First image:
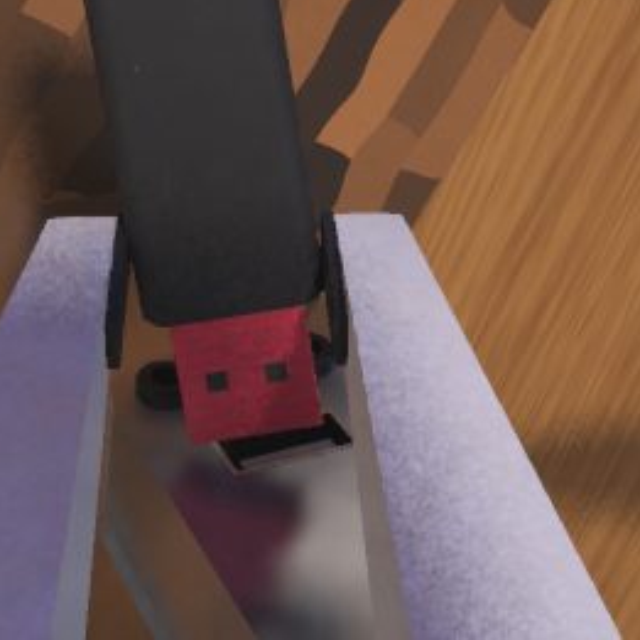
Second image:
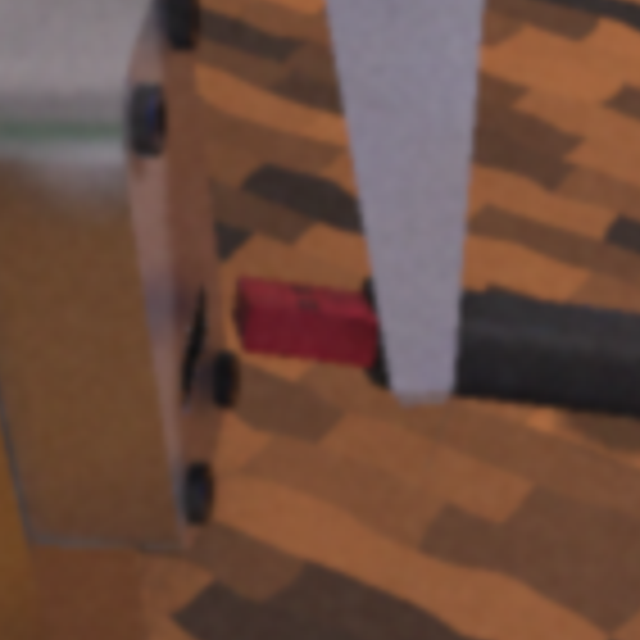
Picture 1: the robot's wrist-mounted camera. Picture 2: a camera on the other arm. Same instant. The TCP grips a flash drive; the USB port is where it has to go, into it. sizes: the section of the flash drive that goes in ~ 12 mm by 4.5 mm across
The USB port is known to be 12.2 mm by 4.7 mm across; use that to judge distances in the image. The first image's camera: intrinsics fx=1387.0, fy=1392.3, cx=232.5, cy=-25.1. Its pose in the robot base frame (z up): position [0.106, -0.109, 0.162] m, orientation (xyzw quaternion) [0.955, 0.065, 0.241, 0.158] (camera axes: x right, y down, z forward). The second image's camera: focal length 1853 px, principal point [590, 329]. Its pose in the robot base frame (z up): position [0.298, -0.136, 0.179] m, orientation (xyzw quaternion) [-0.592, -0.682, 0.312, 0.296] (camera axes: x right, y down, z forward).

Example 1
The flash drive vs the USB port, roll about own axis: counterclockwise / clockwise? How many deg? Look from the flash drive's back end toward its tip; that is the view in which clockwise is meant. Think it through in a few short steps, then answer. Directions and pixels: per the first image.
Across its tip, its midline runs from [190, 434] to [322, 413]
Matched to the USB port, that would run from [196, 448] to [313, 401]
So it's rolled about 25° clockwise
=> Clockwise, 25°
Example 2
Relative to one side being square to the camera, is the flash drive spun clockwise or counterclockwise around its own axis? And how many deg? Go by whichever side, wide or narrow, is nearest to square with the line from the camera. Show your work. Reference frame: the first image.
Across its tip, its midline runs from [190, 434] to [322, 413]
Square to the camera, that would run from [191, 436] to [321, 411]
So it's rolled about 3° clockwise
=> Clockwise, 3°
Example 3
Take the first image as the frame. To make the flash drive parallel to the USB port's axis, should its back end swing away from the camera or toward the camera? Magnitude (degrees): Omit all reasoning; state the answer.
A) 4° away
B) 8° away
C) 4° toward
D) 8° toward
D
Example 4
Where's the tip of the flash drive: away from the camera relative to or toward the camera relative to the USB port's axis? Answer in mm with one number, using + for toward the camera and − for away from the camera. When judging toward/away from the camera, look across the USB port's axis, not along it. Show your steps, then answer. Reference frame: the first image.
The first image: tip at [256, 424], USB port at [284, 441]
The second image: tip at [239, 312], USB port at [194, 347]
Let g be the gap along the axis, d the offset away from the first image's camera, and s the offset to the right in the first image
s ≈ -2.8 mm
In the first image it looks 1.1 mm out along the axis: 0.8 g + 0.61 d + 0.01 s = 1.1
In the second image it looks -3.3 mm across the axis (down is positive): 0.99 d + 0.14 s = -3.3
Solving: g = 3.6 mm, d = -2.9 mm
=> 2.9
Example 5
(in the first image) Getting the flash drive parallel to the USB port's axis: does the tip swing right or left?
Left
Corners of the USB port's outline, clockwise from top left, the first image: [214, 439], [329, 412], [354, 442], [237, 472]
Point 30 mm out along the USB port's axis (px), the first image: [321, 150]
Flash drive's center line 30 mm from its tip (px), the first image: [200, 105]
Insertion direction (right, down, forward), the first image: [-0.09, 0.94, 0.33]
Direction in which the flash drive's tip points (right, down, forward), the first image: [0.16, 0.97, 0.17]
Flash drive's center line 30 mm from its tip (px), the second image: [551, 353]
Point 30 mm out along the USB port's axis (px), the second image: [526, 356]
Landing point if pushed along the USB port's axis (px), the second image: [200, 311]
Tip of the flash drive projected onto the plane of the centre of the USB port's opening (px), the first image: [252, 457]
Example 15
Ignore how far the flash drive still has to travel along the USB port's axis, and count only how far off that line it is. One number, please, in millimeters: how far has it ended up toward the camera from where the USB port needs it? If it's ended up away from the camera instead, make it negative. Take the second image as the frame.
-2.4 mm
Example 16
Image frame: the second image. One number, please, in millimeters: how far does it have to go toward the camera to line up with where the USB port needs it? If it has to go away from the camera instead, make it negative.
+2.4 mm
